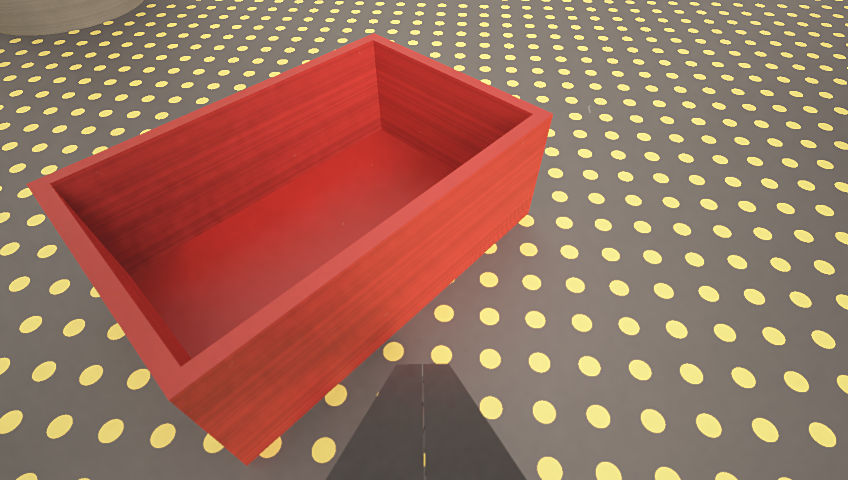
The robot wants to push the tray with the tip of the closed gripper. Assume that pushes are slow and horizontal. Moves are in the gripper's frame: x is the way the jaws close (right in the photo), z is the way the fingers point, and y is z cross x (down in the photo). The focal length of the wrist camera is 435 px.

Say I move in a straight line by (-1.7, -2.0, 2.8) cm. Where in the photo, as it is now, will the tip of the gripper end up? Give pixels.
(361, 259)

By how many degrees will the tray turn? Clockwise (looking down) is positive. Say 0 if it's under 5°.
0

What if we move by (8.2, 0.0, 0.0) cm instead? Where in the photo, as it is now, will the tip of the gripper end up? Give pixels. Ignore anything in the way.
(776, 367)

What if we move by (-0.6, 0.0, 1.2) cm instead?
(398, 352)

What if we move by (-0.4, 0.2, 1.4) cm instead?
(407, 357)
